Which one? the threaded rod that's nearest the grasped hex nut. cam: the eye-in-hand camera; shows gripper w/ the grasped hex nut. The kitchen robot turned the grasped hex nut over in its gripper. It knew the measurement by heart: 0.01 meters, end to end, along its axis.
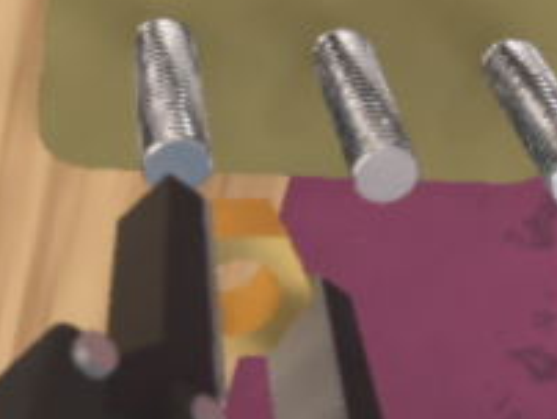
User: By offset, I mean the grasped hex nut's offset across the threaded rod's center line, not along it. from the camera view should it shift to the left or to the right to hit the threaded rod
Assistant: to the left
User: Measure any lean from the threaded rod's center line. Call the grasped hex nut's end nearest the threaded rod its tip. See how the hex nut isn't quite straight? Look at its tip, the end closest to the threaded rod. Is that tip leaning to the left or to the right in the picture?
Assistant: Left
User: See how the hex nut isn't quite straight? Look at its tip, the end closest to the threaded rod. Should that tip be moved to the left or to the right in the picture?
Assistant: Right
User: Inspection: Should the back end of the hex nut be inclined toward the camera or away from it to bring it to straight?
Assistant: The back end should be inclined 4° away from the camera.
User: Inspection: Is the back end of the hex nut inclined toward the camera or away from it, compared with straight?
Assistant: The back end is inclined 4° toward the camera.
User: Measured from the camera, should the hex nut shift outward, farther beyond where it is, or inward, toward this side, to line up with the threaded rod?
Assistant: Outward
